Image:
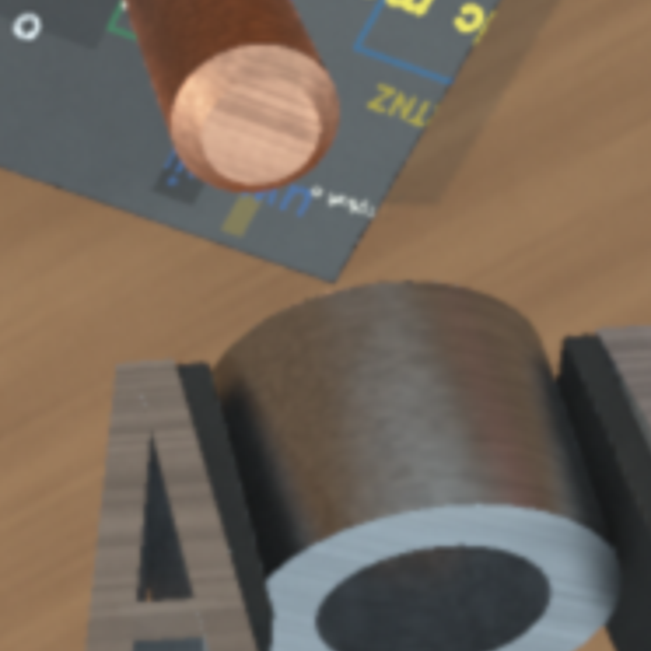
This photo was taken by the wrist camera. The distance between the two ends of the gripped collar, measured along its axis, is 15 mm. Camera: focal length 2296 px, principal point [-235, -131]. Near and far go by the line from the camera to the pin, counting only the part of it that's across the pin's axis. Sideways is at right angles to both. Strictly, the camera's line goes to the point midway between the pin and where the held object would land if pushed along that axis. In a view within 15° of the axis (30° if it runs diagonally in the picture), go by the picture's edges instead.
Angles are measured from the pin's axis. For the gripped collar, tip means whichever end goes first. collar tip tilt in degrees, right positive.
6.6
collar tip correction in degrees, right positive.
-6.6
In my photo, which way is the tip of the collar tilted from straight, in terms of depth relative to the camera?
Toward the camera
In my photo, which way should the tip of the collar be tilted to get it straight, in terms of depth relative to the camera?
Away from the camera
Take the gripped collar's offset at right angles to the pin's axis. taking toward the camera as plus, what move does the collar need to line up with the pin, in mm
-1.0 mm
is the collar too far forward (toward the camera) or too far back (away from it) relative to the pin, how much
too far forward, 1.0 mm
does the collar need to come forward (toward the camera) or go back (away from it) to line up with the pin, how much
back, 1.0 mm
